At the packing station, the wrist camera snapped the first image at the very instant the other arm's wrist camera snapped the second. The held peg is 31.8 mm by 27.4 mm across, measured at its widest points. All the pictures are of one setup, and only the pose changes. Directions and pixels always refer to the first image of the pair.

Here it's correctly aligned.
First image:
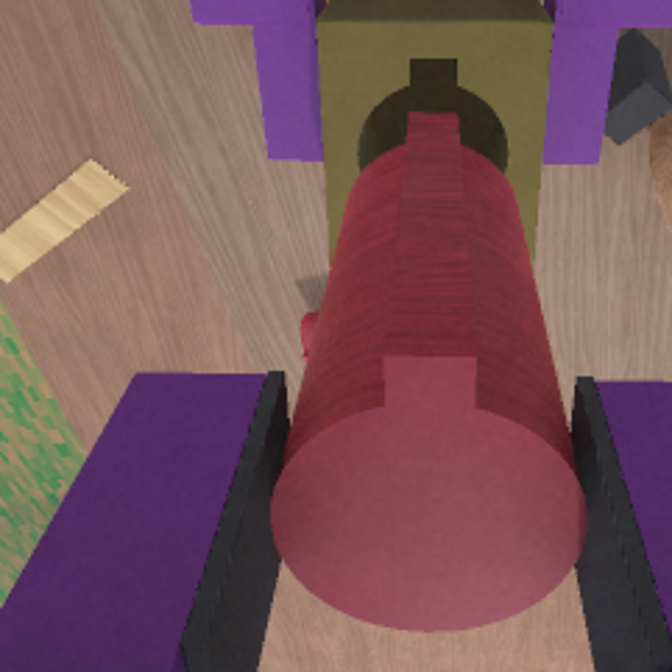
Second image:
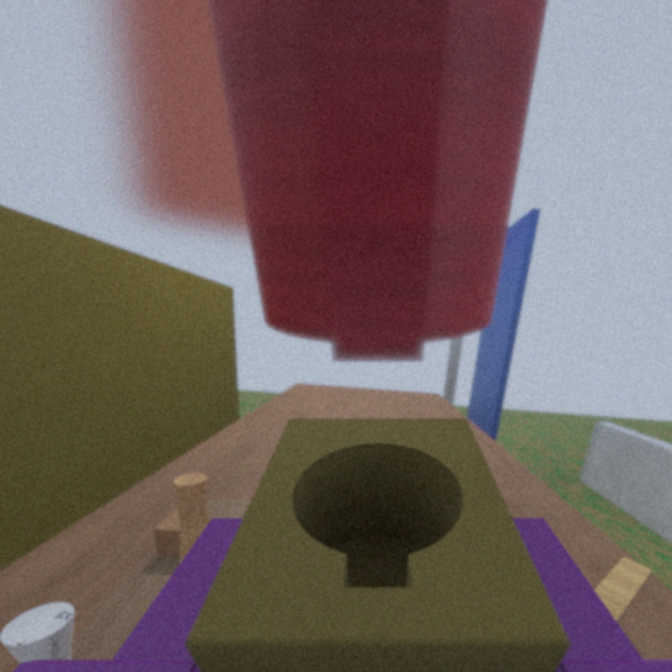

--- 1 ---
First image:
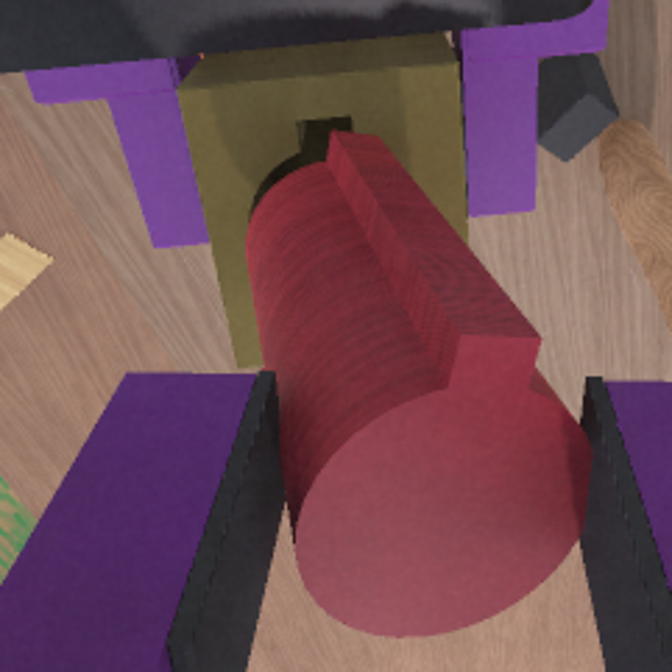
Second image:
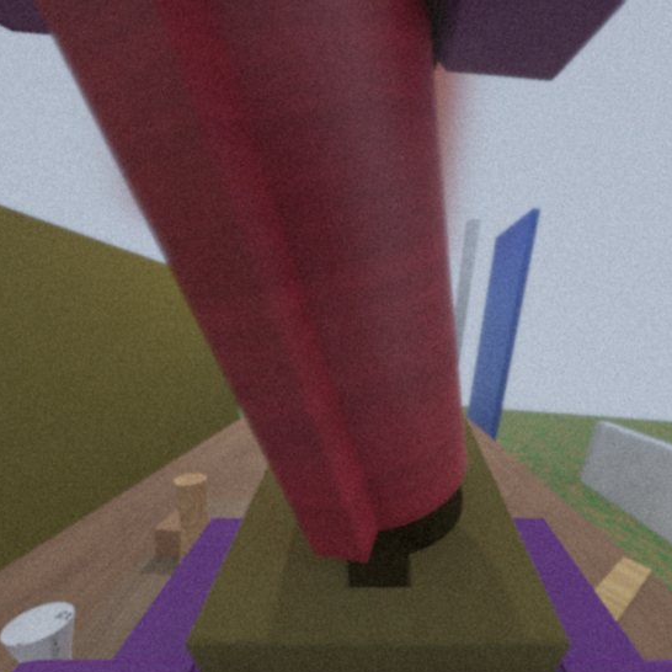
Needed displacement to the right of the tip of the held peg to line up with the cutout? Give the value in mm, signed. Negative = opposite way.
0.5
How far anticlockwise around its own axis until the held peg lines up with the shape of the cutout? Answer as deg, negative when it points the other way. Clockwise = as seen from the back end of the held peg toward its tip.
17.0
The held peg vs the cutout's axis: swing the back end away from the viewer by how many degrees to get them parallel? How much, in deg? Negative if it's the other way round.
3.7
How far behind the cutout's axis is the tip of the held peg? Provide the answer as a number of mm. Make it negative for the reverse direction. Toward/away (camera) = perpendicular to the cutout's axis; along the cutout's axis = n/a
0.2
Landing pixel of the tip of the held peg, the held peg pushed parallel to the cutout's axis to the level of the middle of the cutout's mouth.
[335, 229]
